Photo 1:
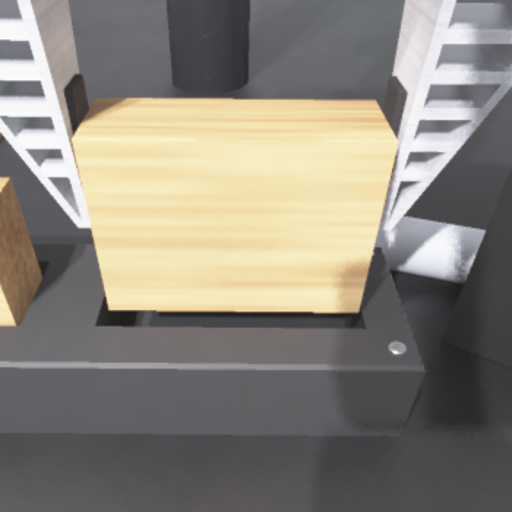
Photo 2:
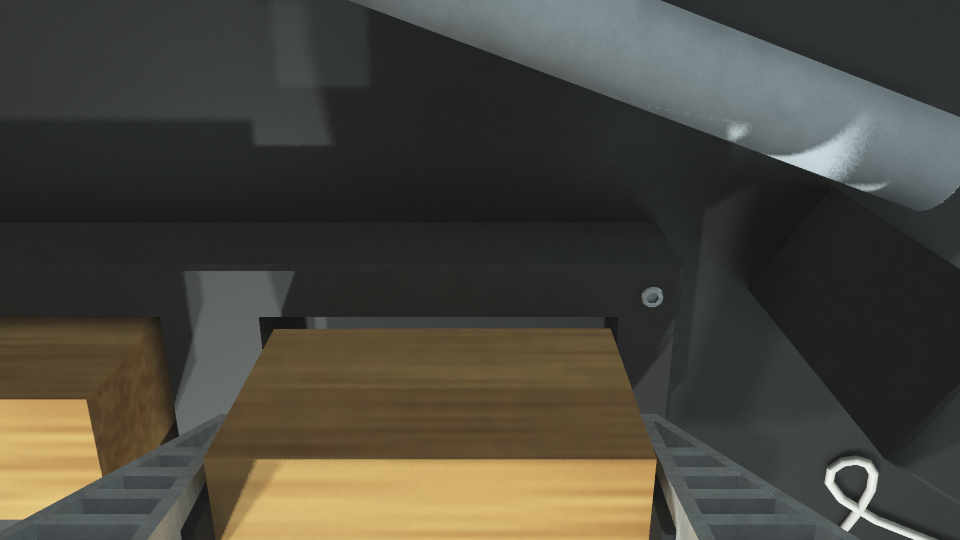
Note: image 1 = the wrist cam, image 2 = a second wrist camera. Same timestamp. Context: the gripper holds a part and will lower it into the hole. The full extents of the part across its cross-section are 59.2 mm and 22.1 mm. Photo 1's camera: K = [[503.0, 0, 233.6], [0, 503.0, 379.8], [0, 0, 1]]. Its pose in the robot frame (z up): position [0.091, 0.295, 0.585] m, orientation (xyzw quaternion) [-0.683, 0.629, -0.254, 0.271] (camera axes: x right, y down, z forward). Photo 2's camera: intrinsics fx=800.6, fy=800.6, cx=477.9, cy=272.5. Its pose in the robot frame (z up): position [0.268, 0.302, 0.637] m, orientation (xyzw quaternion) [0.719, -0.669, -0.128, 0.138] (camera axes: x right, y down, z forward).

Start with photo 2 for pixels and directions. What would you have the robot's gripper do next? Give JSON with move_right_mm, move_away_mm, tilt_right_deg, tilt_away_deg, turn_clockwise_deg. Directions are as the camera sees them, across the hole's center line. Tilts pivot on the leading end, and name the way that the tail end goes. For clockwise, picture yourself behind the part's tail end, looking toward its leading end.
{"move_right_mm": -0.6, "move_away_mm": 1.1, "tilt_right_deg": 0, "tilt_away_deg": 0, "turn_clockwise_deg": 0}
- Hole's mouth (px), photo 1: (231, 293)
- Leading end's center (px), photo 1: (234, 283)
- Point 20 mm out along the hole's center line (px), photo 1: (231, 220)
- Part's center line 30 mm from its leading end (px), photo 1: (235, 165)
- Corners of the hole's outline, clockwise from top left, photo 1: (114, 262), (349, 264), (366, 328), (94, 326)
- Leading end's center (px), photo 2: (443, 383)
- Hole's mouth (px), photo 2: (439, 383)
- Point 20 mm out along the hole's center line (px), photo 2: (434, 445)
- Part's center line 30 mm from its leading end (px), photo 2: (435, 486)
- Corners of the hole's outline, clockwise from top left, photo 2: (258, 316), (618, 316), (609, 445), (273, 445)
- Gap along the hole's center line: 2 mm
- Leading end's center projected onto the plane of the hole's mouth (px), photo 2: (443, 378)
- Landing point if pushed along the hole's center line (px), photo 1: (234, 290)
